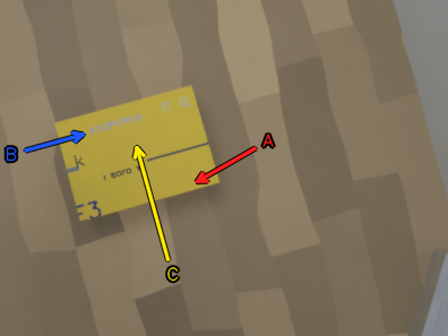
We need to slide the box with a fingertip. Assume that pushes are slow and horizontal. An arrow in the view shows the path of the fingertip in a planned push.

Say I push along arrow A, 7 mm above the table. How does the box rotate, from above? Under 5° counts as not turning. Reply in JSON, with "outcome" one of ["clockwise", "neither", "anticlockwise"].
{"outcome": "clockwise"}
